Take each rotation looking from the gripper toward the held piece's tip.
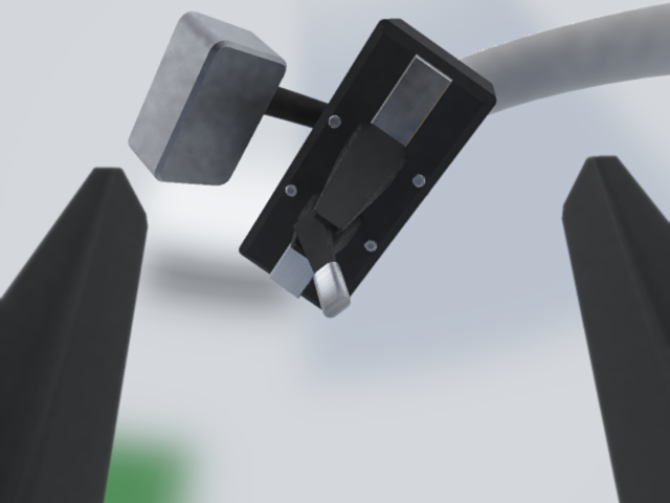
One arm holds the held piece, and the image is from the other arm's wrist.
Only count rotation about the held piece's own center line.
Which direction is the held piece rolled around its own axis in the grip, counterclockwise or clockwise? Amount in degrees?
Counterclockwise, 19 degrees
